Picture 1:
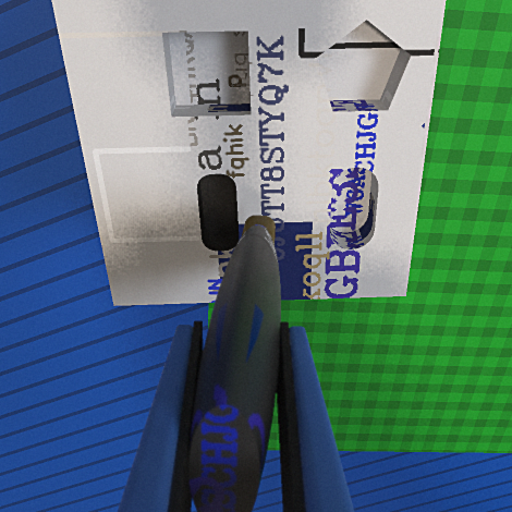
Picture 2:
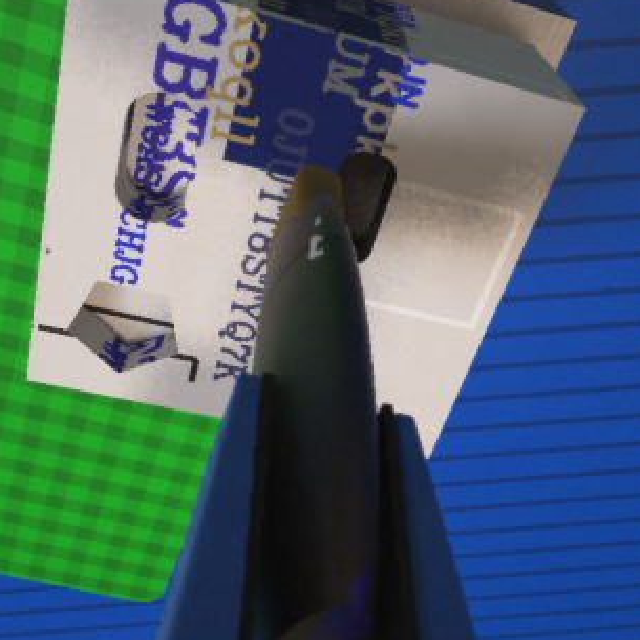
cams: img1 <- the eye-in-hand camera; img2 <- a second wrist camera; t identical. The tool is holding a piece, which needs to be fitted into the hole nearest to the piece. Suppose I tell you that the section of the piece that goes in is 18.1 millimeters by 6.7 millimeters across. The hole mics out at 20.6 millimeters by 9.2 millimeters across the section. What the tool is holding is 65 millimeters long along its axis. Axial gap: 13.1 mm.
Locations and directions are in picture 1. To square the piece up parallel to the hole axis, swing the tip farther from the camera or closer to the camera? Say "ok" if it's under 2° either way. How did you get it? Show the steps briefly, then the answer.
Tip at (259, 252)
50 mm back along its center line: (236, 394)
If it were straight, that would be at (263, 431)
The difference has a component of 33.3 px closer to the camera
At about 4.97 px/mm, that's 33.3 / 4.97 = 6.7 mm
Its rear end leans asin(6.7 / 50) = 8° that way, so its tip points farther from the camera
So: closer
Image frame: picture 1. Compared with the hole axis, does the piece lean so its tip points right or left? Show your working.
Tip at (259, 252)
50 mm back along its center line: (236, 394)
If it were straight, that would be at (263, 431)
The difference has a component of 29.0 px left
At about 7.04 px/mm, that's 29.0 / 7.04 = 4.1 mm
Its rear end leans asin(4.1 / 50) = 5° that way, so its tip points right
So: right
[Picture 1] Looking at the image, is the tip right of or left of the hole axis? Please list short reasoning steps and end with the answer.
Tip at (259, 252), hole at (218, 214)
Gap along the axis ≈ 13.1 mm
Pushed straight in, it lands at (258, 224)
Its miss has a component of 40.1 px right
Scale that way ≈ 4.16 px/mm
Offset = 40.1 / 4.16 = 9.6 mm
So: right
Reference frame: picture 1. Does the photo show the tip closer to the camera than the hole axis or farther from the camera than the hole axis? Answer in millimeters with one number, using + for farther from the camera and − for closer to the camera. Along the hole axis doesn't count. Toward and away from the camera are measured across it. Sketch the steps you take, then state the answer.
Picture 1: tip at (259, 252), hole at (218, 214)
Picture 2: tip at (303, 215), hole at (356, 210)
Let g be the gap along the axis, d the offset away from picture 1's camera, and s the offset to the right in picture 1
s ≈ 9.7 mm
In picture 1 it looks 7.4 mm out along the axis: 0.46 g + 0.88 d - 0.07 s = 7.4
In picture 2 it looks 0.2 mm out along the axis: 0.44 g - 0.81 d - 0.38 s = 0.2
Solving: g = 13.1 mm, d = 2.3 mm
So: 2.3
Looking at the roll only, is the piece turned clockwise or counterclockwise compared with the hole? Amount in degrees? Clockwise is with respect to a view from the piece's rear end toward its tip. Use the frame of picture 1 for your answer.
4° clockwise
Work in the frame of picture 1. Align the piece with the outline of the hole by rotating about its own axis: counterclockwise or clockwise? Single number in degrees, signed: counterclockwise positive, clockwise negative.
4
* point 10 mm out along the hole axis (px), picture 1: (216, 234)
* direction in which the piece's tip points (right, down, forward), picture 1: [0.03, -0.39, 0.92]
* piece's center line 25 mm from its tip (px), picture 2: (305, 335)
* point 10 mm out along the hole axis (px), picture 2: (358, 239)
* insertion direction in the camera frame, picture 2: [-0.04, -0.52, 0.86]
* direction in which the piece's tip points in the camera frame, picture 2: [-0.07, -0.64, 0.76]
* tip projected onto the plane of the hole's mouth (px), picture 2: (304, 179)
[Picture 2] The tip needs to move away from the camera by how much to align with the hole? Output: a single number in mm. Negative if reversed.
5.6
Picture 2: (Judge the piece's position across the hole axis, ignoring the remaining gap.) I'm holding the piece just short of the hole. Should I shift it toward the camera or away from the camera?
I should shift it away from the camera.
